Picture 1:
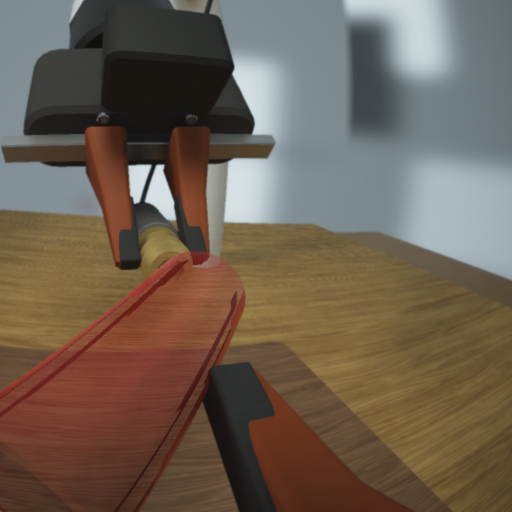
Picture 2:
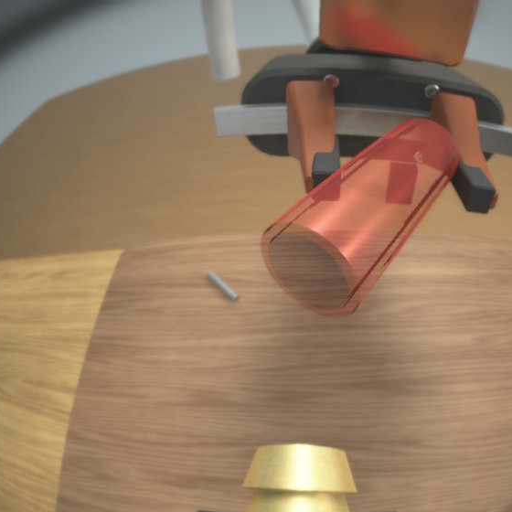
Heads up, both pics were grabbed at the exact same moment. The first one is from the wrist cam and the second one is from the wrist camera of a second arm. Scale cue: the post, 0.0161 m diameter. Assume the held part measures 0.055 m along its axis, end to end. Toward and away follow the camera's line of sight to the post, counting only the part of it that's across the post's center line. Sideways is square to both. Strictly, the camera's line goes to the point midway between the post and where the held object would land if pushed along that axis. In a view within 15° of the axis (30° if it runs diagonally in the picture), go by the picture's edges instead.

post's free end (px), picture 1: [170, 271]
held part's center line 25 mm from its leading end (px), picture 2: [375, 201]
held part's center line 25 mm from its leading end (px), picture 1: [150, 359]
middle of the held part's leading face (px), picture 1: [199, 295]

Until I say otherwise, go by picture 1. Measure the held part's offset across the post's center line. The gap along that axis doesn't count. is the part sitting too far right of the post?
yes

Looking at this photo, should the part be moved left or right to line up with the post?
It should be moved left.
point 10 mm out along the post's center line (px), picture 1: [178, 284]
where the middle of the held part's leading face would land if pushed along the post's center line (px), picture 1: [172, 256]
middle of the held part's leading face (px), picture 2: [306, 274]

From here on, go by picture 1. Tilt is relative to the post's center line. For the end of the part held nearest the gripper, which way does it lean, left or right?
left

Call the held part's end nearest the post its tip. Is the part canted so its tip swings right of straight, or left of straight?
Right

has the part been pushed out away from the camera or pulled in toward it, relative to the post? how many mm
pulled in toward the camera, 3.8 mm

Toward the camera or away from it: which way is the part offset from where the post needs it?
Toward
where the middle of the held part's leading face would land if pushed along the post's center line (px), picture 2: [297, 446]
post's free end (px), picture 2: [301, 452]

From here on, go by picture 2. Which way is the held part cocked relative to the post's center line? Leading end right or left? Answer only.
left

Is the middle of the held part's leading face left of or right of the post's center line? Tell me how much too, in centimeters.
0.05 cm left

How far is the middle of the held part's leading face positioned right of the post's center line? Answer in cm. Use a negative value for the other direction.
-0.05

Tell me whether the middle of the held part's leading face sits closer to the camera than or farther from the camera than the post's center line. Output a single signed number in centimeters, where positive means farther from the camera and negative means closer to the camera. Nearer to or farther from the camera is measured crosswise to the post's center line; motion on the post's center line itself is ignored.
-0.47
